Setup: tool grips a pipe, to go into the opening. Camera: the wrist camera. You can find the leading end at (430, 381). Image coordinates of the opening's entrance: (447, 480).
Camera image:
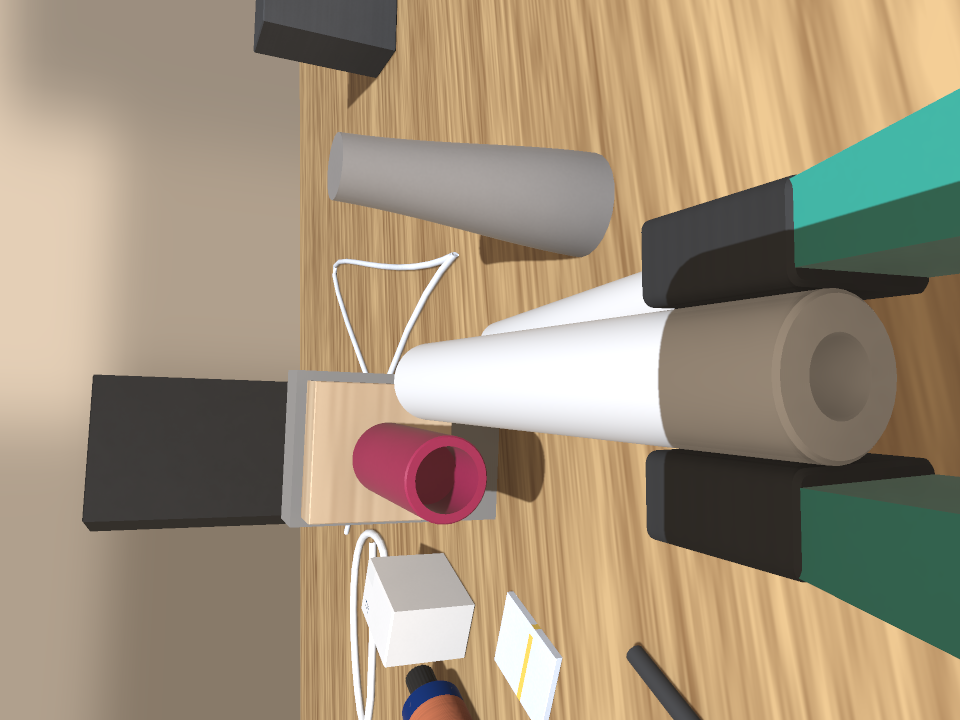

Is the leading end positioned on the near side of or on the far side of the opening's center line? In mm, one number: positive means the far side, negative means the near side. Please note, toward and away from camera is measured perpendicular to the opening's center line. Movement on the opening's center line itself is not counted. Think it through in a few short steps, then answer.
Leading end at (430, 381), opening at (447, 480)
Gap along the axis ≈ 23.7 mm
Pushed straight in, it lands at (393, 380)
Its miss has a component of 74.4 px to the near side
Scale that way ≈ 4.14 px/mm
Offset = 74.4 / 4.14 = 18.0 mm
Final answer: -18.0
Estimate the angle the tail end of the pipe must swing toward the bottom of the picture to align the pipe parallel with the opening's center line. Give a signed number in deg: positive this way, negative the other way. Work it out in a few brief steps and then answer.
Leading end at (430, 381)
50 mm back along its center line: (568, 379)
If it were straight, that would be at (560, 386)
The difference has a component of 8.9 px toward the top of the picture
At about 7.41 px/mm, that's 8.9 / 7.41 = 1.2 mm
Its tail end leans asin(1.2 / 50) = 1° that way, so its leading end points toward the bottom of the picture
Final answer: 1
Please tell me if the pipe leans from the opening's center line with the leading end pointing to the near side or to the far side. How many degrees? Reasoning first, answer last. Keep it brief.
Leading end at (430, 381)
50 mm back along its center line: (568, 379)
If it were straight, that would be at (560, 386)
The difference has a component of 6.8 px to the far side
At about 6.51 px/mm, that's 6.8 / 6.51 = 1.0 mm
Its tail end leans asin(1.0 / 50) = 1° that way, so its leading end points to the near side
Final answer: 1 degree to the near side
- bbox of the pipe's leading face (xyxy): [394, 343, 465, 419]
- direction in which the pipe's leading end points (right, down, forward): [-0.43, 0.03, 0.90]
